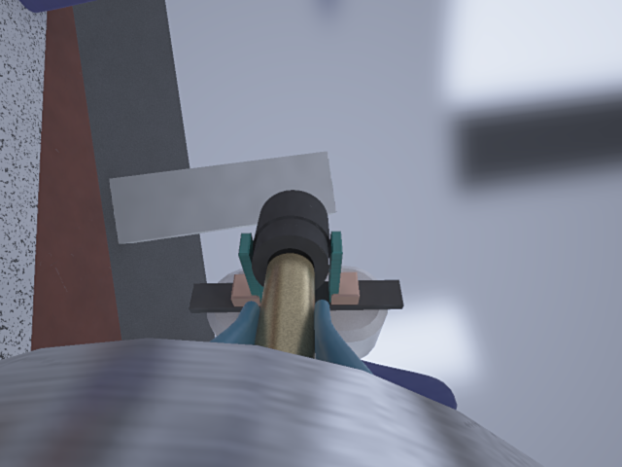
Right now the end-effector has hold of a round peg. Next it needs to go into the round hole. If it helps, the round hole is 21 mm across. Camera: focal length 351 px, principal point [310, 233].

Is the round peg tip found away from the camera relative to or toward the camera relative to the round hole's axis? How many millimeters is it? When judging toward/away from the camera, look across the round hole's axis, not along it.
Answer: away, 0.1 mm
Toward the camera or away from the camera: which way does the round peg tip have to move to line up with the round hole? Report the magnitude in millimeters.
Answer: toward, 0.1 mm
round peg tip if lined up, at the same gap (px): [290, 270]
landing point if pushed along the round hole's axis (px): [290, 268]
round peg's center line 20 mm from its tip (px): [288, 303]
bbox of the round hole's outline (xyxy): [266, 248, 314, 285]
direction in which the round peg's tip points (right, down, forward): [0.00, -0.54, 0.84]
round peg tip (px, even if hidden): [290, 270]
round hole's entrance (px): [290, 267]
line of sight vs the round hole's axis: 38 deg
